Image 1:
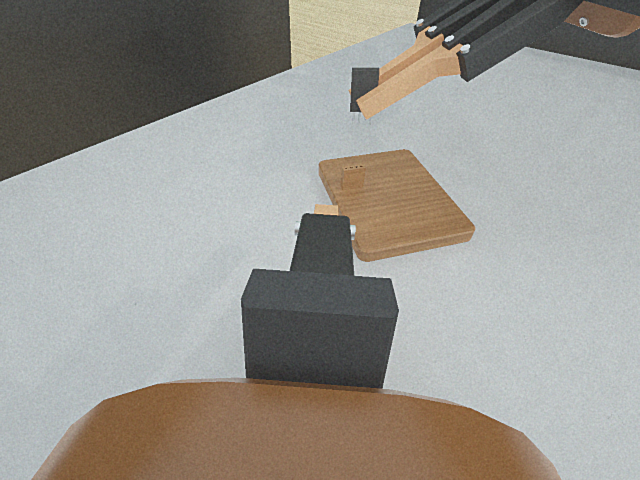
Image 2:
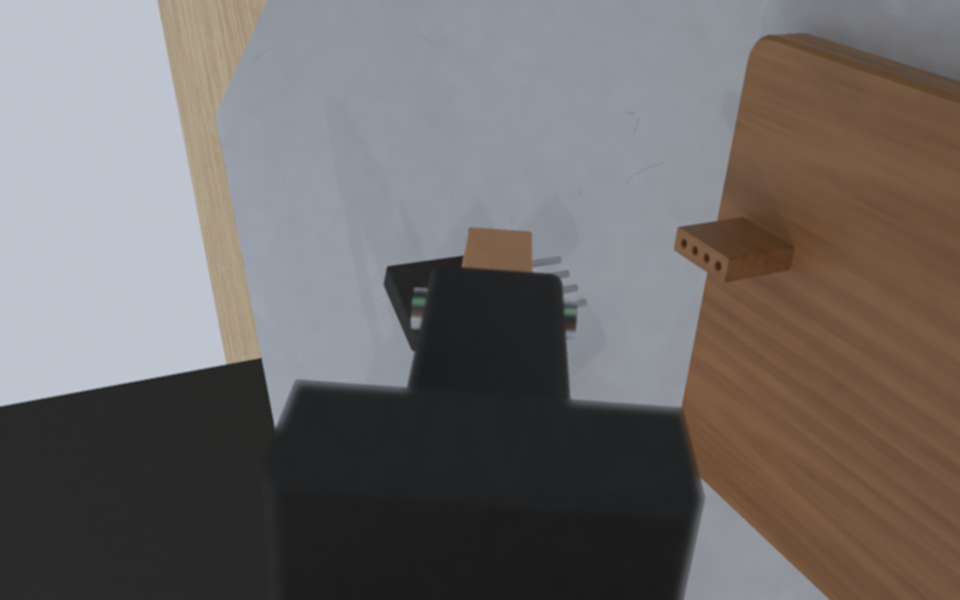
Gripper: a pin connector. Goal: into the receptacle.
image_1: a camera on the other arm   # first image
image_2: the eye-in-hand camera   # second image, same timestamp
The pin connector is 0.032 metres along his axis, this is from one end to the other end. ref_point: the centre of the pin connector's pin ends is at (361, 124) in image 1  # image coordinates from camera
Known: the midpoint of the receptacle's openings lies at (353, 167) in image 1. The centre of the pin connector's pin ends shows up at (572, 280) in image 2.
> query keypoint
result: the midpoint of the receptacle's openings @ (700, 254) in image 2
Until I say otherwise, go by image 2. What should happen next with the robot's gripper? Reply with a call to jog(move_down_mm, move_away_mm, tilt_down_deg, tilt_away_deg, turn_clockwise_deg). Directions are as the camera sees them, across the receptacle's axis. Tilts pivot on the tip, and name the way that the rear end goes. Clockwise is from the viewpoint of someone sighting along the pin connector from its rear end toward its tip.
jog(-0.7, 2.4, 1, -2, -20)
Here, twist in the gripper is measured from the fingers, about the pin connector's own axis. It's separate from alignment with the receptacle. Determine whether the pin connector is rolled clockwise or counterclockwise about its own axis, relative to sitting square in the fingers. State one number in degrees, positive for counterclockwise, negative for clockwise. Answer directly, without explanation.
-20
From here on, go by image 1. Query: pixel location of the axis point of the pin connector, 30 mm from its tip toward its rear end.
(365, 73)
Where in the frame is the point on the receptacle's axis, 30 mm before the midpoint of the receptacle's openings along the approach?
(358, 125)
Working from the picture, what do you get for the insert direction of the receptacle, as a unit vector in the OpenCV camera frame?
[-0.02, 0.70, 0.71]
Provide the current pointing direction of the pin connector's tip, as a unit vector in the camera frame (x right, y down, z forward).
[0.02, 0.69, 0.72]
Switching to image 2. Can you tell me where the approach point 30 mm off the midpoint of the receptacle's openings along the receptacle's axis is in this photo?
(565, 277)
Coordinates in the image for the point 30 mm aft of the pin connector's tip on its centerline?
(411, 306)
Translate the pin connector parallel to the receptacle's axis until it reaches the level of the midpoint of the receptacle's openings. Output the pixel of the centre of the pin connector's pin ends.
(708, 256)
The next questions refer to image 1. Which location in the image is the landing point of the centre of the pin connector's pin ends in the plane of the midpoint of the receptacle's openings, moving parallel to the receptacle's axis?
(356, 166)
